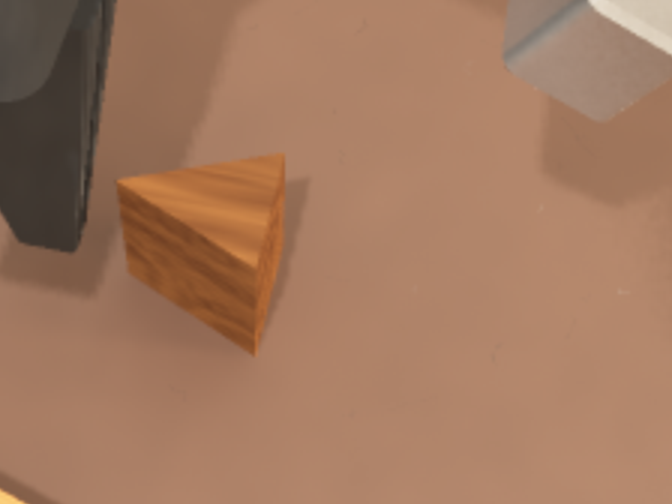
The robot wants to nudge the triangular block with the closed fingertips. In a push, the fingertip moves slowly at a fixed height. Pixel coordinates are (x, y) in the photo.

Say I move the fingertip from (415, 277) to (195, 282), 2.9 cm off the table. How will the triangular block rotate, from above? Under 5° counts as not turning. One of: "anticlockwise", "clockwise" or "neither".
clockwise
